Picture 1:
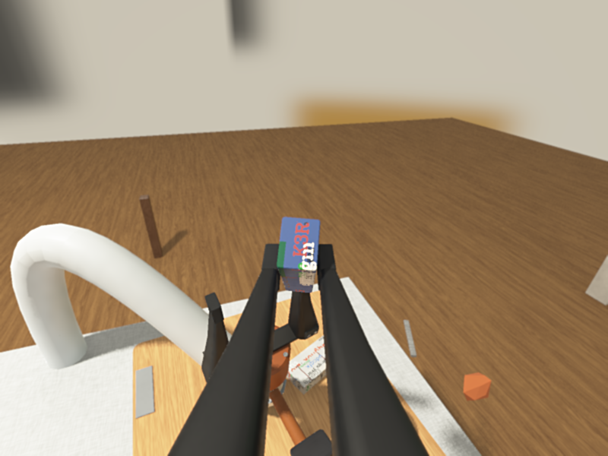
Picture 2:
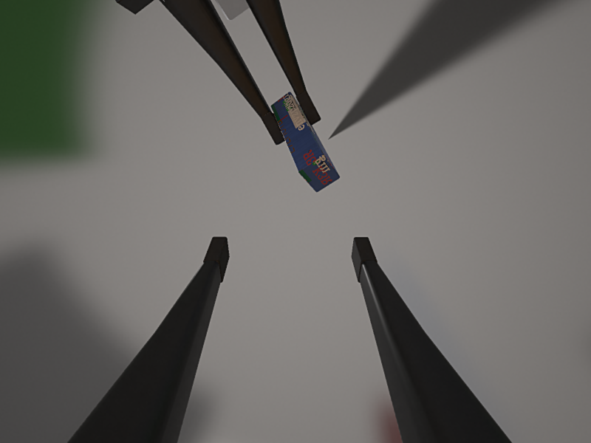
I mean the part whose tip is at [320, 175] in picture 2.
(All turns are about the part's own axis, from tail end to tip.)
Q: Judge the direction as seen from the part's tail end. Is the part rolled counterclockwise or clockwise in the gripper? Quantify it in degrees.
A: clockwise, 5.3°

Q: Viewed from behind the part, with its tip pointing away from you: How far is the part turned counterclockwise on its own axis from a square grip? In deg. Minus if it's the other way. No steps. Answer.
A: -5.3
